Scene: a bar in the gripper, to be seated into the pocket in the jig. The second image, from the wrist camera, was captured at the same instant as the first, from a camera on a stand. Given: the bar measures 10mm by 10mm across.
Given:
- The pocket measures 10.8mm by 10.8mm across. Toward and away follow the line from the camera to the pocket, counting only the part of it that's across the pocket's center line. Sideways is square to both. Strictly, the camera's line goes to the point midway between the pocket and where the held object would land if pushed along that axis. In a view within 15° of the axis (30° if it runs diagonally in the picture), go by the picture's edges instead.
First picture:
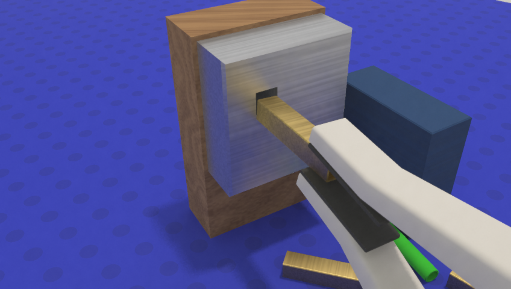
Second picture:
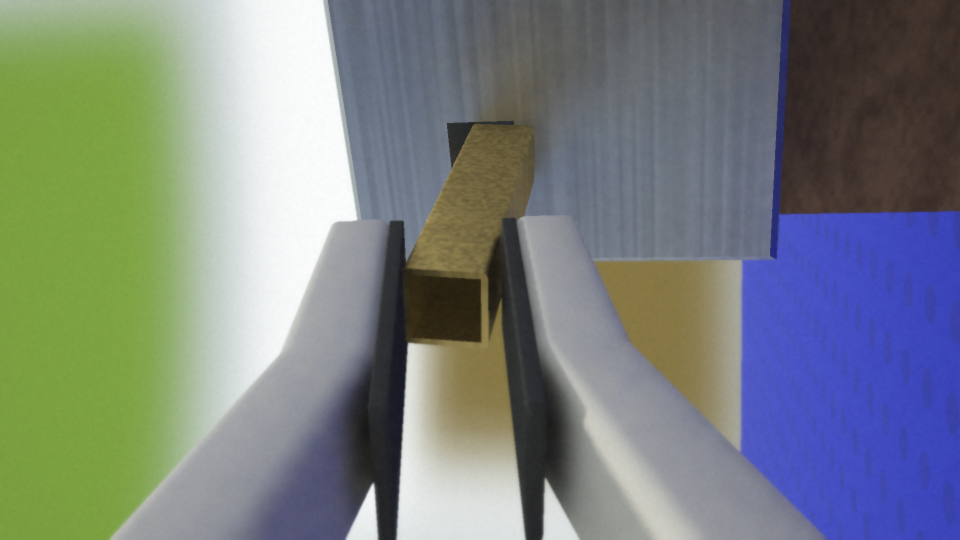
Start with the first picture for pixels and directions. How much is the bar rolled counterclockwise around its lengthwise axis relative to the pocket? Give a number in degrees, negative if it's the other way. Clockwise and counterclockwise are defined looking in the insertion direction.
-4

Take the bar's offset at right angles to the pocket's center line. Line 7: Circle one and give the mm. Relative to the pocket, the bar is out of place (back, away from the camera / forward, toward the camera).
Back, away from the camera, 2.4 mm

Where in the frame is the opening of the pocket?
(266, 100)

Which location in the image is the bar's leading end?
(266, 107)

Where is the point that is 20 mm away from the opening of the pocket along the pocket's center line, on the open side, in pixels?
(292, 121)

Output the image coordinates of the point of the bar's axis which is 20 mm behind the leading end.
(292, 129)

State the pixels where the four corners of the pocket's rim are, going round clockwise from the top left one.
(255, 93), (277, 86), (277, 108), (256, 115)

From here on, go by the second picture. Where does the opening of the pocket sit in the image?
(482, 153)

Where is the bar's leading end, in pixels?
(503, 154)

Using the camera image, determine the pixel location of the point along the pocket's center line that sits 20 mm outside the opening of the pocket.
(461, 203)

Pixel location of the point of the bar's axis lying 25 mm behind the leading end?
(479, 218)

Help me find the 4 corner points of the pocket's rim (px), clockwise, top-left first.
(446, 122), (513, 120), (518, 184), (453, 185)

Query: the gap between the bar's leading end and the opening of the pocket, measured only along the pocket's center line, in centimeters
0.01

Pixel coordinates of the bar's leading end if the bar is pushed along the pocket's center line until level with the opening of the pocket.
(503, 154)

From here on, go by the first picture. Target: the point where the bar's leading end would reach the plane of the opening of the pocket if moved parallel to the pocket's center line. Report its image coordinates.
(266, 107)
